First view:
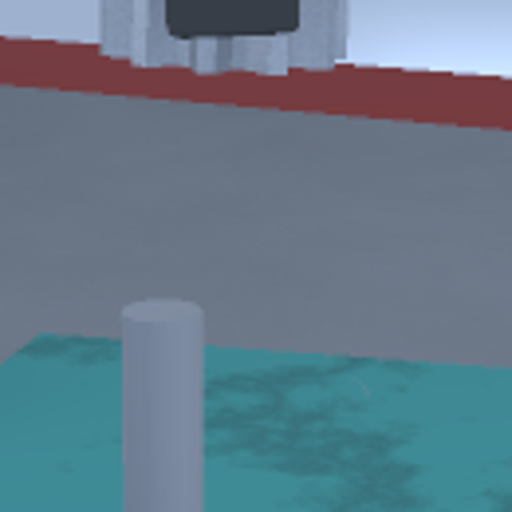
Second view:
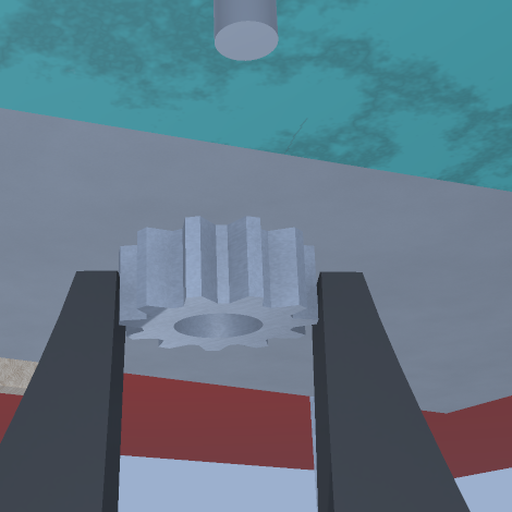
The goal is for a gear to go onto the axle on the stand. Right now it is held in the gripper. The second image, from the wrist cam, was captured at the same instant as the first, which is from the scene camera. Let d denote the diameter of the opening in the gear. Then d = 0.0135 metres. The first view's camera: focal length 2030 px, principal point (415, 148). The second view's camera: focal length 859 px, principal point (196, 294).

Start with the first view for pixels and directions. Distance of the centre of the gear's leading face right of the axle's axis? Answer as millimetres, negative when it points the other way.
8
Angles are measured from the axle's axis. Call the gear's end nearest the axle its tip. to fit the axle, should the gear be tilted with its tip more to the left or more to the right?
right
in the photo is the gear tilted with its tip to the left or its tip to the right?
left
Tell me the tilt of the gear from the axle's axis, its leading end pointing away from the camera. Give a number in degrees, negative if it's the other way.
0
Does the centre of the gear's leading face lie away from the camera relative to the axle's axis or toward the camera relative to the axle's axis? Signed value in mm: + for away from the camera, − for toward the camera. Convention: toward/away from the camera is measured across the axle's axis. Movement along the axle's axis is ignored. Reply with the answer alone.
-5
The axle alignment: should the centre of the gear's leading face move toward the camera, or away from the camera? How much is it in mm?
Away, 5 mm
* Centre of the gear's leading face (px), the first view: (222, 53)
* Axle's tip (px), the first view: (161, 310)
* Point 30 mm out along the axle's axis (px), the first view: (159, 76)
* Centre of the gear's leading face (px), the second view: (216, 253)
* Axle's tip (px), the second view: (246, 41)
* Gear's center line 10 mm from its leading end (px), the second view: (218, 315)
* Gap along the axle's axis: 34 mm
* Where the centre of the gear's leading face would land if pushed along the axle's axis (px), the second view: (211, 70)
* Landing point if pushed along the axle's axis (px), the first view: (223, 321)
